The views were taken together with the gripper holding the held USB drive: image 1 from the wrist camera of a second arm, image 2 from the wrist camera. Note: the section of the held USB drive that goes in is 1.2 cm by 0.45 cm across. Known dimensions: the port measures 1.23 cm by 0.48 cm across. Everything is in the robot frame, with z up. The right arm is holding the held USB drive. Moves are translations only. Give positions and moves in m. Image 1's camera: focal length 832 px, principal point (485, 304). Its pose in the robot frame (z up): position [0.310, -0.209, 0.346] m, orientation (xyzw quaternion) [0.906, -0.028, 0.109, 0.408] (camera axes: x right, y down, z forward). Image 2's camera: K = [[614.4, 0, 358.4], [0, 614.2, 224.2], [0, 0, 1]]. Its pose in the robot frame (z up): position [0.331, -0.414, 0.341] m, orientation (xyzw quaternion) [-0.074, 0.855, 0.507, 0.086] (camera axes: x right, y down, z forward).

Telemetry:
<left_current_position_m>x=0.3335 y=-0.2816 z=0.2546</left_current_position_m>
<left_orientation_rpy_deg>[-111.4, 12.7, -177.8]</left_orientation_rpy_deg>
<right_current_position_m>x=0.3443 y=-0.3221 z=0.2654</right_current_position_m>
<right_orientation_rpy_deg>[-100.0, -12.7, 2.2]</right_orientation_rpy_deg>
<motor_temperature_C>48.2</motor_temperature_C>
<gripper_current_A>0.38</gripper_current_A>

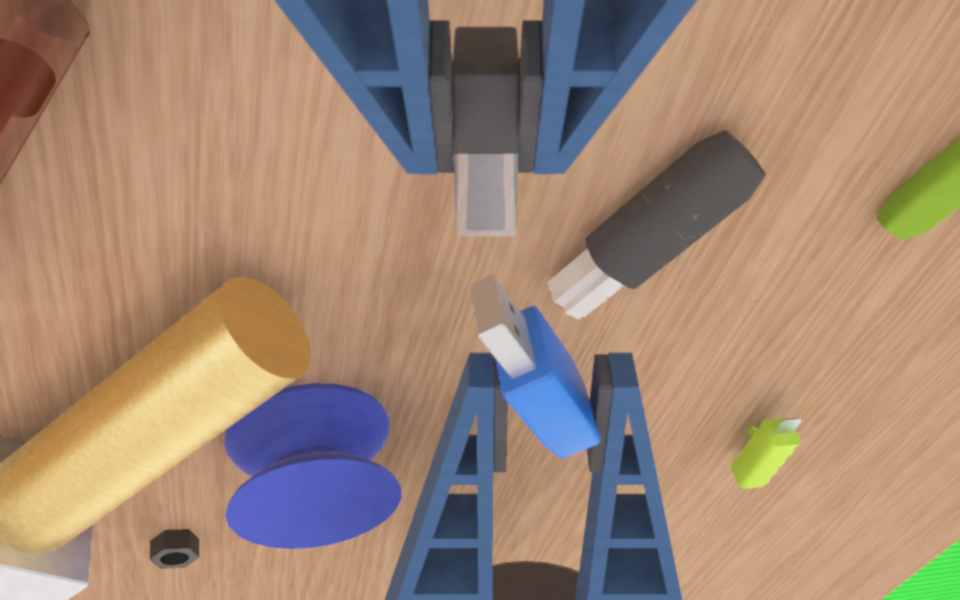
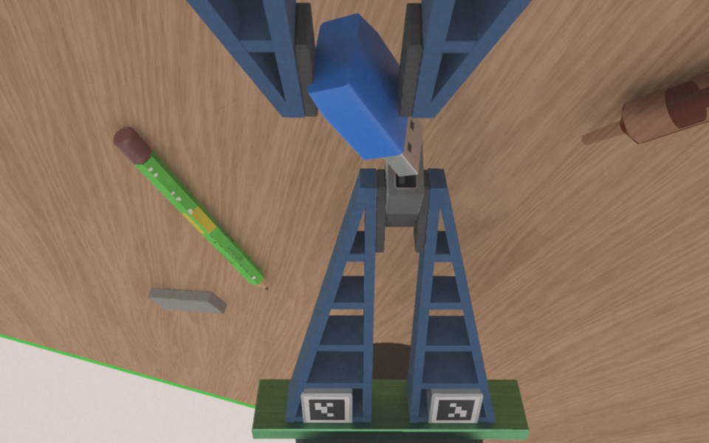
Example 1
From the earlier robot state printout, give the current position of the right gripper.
x=0.3443 y=-0.3221 z=0.2654
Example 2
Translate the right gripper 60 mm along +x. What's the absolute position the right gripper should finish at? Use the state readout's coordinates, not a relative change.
x=0.4043 y=-0.3221 z=0.2654
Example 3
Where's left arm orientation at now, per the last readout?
[-111.4, 12.7, -177.8]
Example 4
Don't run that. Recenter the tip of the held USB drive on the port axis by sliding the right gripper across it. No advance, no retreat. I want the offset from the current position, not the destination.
x=0.0010 y=-0.0007 z=-0.0038
